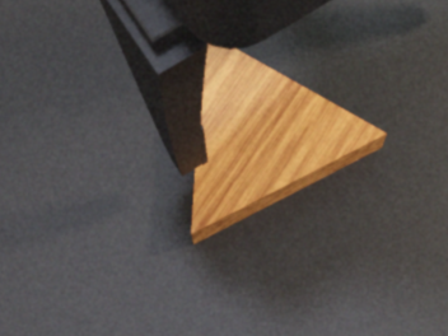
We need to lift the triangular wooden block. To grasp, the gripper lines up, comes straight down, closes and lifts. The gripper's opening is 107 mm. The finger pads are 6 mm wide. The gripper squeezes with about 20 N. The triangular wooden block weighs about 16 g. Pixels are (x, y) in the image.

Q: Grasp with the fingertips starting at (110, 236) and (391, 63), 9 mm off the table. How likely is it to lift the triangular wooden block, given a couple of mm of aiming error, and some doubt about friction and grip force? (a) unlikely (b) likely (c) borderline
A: c
